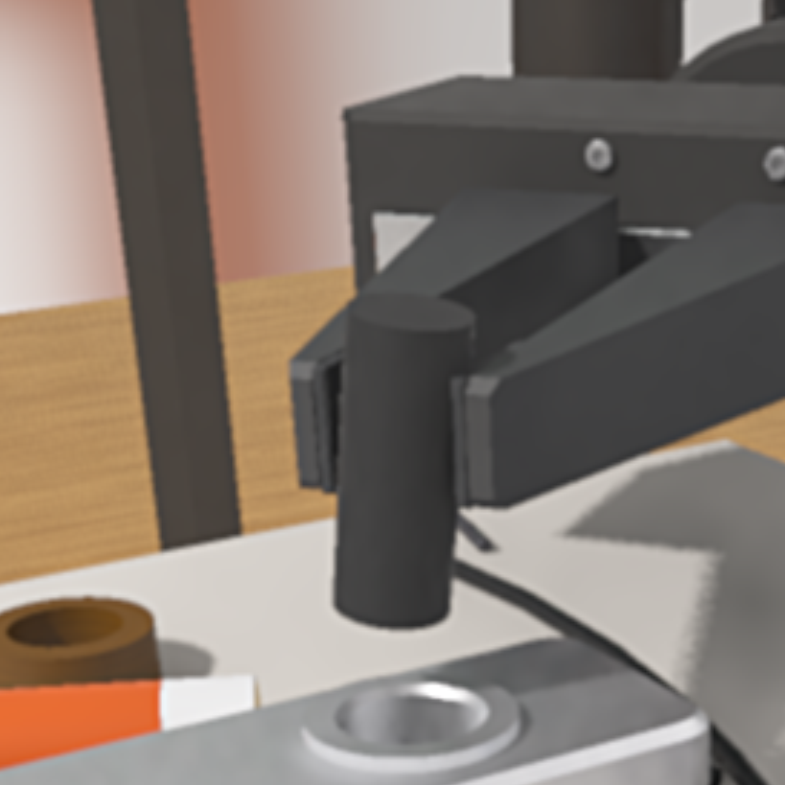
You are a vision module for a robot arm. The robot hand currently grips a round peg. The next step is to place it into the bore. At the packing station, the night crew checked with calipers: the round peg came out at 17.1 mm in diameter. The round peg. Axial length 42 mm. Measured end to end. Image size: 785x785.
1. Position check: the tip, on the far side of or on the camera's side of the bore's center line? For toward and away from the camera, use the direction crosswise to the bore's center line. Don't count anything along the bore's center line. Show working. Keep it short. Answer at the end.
Tip at (391, 606), bore at (411, 713)
Gap along the axis ≈ 12.3 mm
Pushed straight in, it lands at (396, 686)
Its miss has a component of 27.8 px away from the camera
Scale that way ≈ 2.69 px/mm
Offset = 27.8 / 2.69 = 10.3 mm
Answer: far side
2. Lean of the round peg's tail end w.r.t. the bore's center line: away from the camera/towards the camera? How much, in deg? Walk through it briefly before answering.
If it were straight, the round peg would be seen about 70° from end-on
It's seen about 67° from end-on
Its tail end leans 70 - 67 = 3° towards the camera, so its tip points away from the camera
Answer: towards, 3 degrees
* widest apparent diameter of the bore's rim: 137 px
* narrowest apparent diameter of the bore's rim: 54 px
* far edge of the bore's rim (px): (409, 687)
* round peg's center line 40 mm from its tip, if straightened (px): (372, 318)
